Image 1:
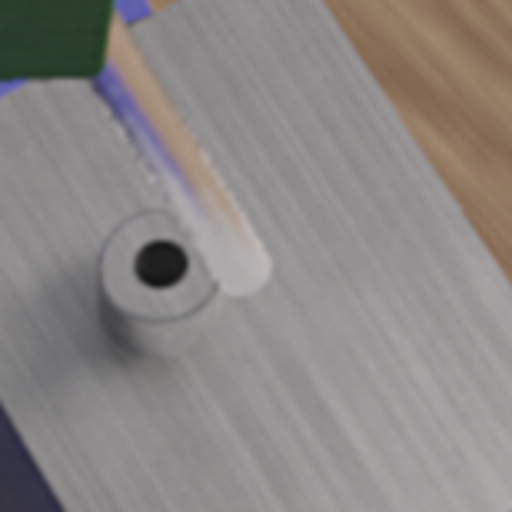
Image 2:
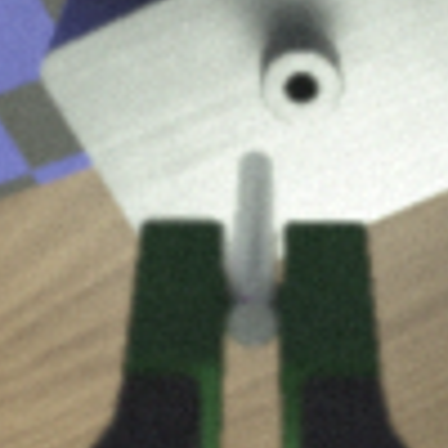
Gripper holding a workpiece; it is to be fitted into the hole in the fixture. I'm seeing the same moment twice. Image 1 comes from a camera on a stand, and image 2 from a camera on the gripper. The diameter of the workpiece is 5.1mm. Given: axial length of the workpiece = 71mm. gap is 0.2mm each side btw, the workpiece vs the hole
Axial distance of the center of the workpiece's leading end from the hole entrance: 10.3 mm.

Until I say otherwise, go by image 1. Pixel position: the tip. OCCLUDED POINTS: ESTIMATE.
(245, 272)
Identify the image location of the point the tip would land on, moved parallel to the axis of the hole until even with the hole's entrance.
(240, 321)
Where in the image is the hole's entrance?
(160, 264)
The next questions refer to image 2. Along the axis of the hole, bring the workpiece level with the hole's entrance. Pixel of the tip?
(256, 132)
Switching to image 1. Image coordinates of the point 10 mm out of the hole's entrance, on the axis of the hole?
(163, 215)
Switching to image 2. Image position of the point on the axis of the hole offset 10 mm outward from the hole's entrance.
(303, 119)
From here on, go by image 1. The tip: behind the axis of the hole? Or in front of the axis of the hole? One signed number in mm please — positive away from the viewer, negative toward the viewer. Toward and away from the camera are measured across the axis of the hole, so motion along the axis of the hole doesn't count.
-5.8
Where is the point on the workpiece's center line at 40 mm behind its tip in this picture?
(118, 72)
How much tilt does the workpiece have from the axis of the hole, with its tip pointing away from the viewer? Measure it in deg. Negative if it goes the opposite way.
2.1
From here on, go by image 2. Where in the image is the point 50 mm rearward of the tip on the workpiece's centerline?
(253, 261)
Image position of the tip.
(255, 166)
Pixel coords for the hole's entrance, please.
(301, 88)
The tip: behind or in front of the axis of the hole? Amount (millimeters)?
behind, 7.1 mm
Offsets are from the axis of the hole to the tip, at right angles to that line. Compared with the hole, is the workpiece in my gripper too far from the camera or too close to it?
It's too far from the camera.
